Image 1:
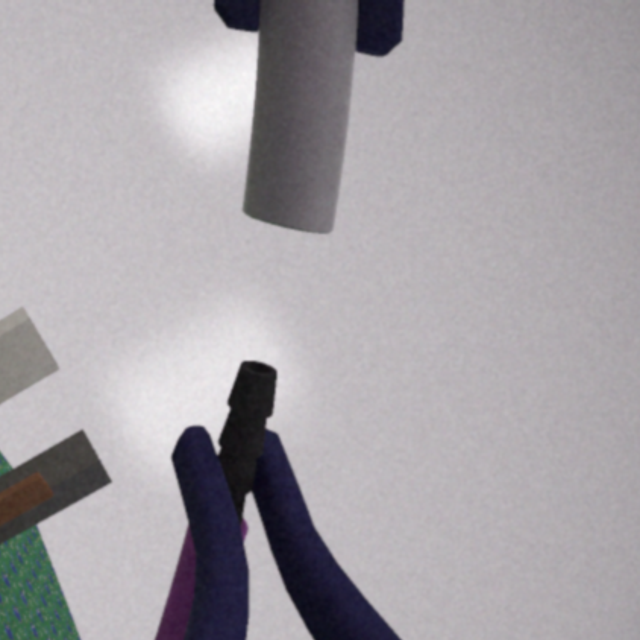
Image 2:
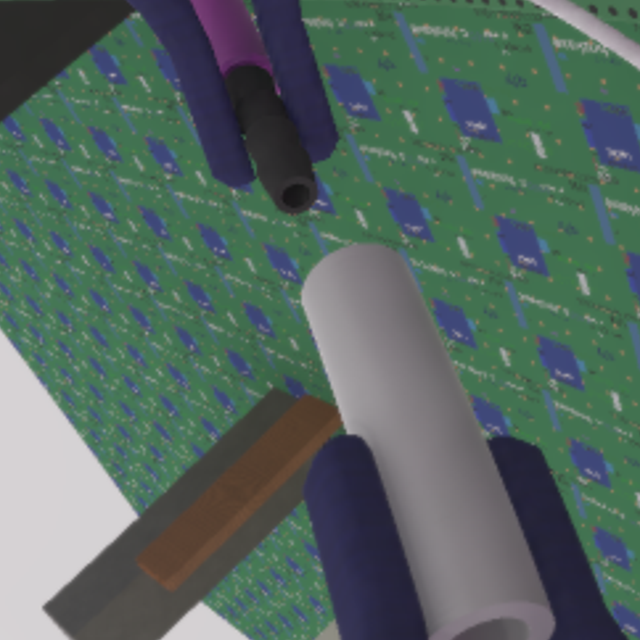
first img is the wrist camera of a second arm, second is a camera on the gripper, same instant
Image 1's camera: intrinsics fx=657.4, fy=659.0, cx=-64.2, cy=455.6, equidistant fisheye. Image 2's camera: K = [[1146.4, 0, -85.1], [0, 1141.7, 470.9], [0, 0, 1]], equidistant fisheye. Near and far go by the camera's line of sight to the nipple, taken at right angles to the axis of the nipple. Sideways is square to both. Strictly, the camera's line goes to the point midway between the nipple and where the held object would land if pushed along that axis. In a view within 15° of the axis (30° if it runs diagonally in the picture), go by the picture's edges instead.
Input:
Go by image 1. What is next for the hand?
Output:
Shift the grasped tubing 3.6 mm further from the camera. Then guide it straight on.
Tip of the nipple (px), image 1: [259, 368]
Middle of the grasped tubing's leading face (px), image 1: [287, 221]
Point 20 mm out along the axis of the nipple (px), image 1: [287, 217]
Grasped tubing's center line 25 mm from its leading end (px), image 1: [308, 9]
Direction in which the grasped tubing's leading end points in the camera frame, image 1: [0.00, 0.85, 0.52]
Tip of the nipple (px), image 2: [296, 195]
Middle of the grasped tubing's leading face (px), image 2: [355, 286]
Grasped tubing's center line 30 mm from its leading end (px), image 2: [449, 531]
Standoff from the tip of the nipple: 20.0 mm
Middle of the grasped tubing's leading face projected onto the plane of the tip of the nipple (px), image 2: [304, 169]
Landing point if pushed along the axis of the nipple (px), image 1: [257, 378]

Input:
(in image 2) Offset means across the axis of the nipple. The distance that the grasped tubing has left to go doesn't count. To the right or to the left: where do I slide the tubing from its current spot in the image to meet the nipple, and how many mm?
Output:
To the left, 2.1 mm

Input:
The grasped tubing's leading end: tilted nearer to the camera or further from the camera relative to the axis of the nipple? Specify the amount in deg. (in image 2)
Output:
0°
